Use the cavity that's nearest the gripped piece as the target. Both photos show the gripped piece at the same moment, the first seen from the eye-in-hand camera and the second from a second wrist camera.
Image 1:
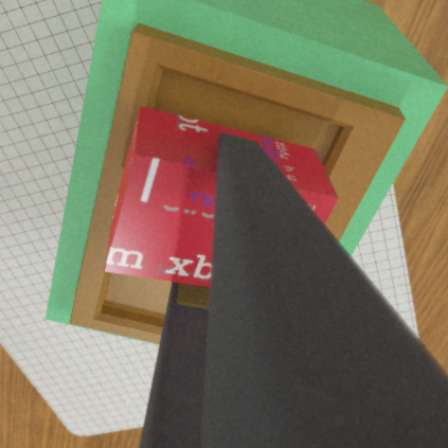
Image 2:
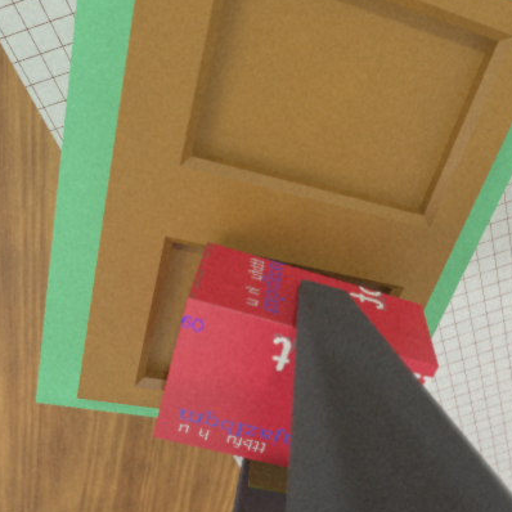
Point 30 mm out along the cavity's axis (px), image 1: [230, 218]
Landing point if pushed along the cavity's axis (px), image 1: [214, 170]
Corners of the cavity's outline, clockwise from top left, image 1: [161, 72], [345, 129], [295, 232], [132, 188]
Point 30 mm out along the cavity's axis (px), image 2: [278, 417]
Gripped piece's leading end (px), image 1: [212, 181]
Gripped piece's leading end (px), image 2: [294, 337]
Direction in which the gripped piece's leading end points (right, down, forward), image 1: [-0.13, -0.54, 0.83]
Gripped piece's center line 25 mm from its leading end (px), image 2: [291, 403]
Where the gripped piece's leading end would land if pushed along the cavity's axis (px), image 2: [291, 323]
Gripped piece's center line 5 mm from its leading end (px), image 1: [214, 190]
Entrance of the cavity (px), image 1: [234, 159]
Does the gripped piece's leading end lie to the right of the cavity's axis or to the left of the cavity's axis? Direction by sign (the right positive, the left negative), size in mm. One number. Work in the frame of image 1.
-6
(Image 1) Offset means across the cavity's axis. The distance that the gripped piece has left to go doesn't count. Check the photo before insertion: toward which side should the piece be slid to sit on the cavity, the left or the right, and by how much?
The right, 6 mm
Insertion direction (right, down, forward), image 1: [0.01, -0.52, 0.86]
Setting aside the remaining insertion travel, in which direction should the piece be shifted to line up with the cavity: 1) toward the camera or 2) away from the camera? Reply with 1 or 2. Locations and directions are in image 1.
1
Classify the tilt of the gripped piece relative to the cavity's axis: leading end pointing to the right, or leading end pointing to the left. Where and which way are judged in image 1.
Left
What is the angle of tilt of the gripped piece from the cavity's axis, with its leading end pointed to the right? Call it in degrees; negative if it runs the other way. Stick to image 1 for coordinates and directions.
-8.2
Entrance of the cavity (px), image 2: [267, 337]
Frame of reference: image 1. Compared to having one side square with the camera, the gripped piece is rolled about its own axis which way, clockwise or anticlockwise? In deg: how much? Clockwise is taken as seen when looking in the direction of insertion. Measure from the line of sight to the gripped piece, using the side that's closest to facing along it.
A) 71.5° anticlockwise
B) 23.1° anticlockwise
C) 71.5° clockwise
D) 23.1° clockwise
D
